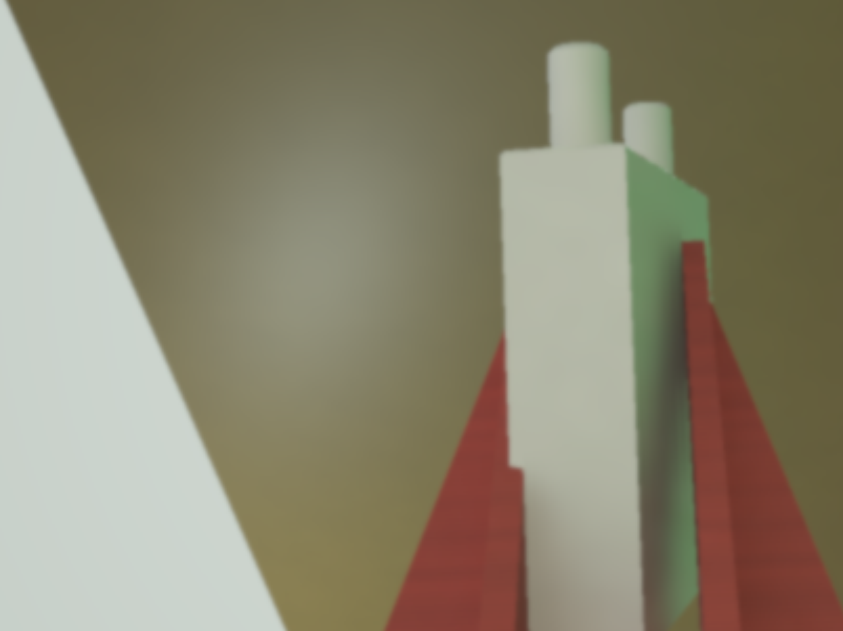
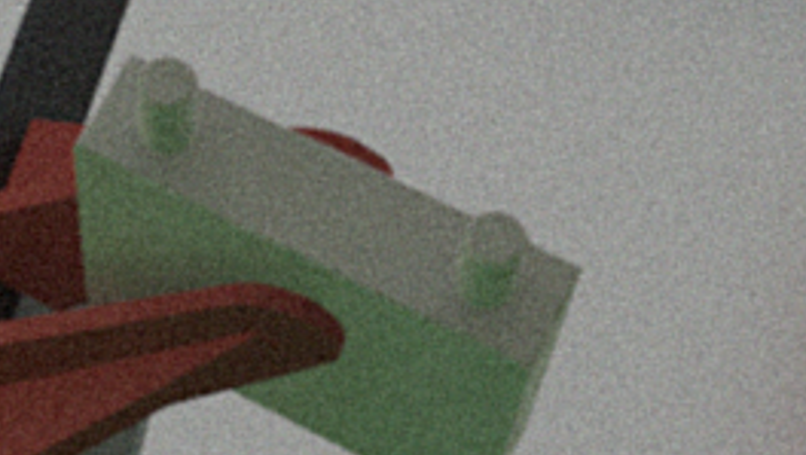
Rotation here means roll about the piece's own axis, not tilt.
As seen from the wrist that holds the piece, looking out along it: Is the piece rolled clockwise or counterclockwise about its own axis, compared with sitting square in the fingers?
counterclockwise
